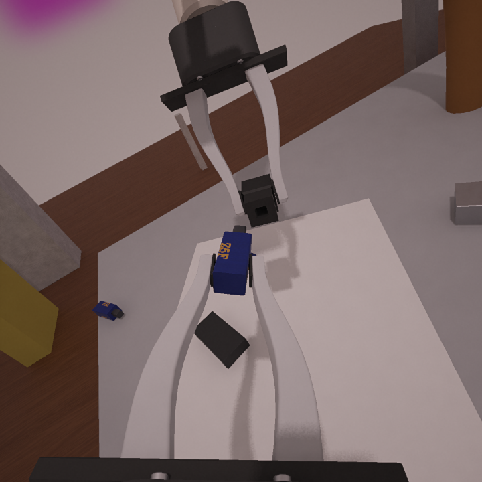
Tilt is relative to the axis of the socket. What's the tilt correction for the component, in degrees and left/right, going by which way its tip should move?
6° left
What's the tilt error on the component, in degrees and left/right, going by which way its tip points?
6° right
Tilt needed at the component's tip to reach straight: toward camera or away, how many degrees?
Away, 2°
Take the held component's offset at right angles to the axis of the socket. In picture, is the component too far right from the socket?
No
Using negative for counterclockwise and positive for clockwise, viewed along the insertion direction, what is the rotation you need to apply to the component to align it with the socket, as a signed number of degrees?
-18°
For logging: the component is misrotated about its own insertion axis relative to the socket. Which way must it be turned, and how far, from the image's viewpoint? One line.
counterclockwise 18 degrees
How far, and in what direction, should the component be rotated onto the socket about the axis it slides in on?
18 degrees counterclockwise
